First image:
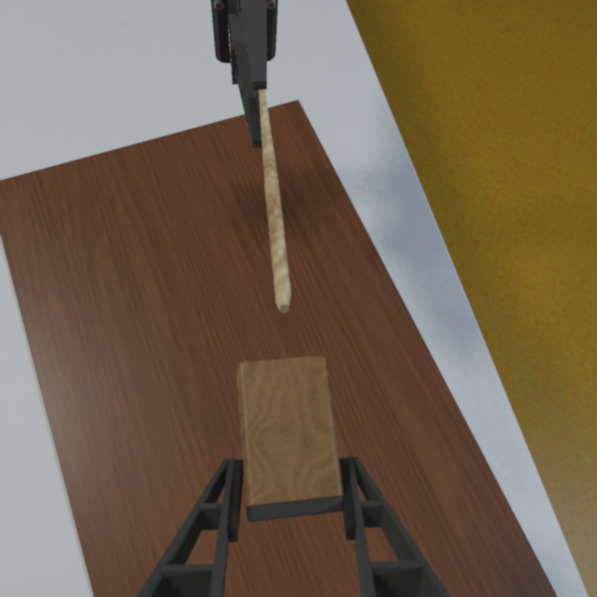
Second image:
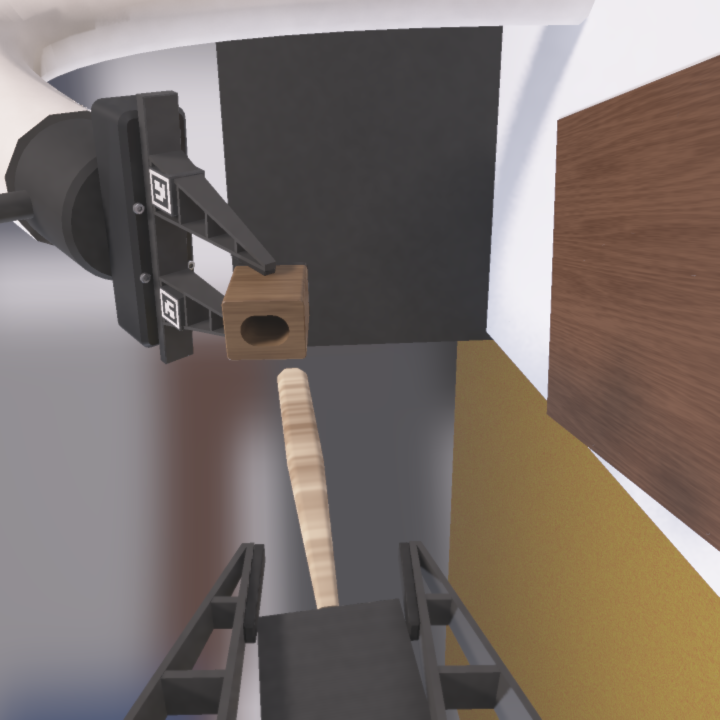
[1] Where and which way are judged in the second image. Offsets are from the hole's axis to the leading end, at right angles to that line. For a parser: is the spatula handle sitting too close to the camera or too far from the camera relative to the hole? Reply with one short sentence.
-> It is too far from the camera.
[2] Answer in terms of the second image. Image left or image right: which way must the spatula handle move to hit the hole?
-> Image left
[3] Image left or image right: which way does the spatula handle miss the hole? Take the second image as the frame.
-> Image right
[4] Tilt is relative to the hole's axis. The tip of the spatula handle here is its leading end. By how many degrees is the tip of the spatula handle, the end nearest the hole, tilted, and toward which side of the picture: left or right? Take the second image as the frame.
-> 7° to the left
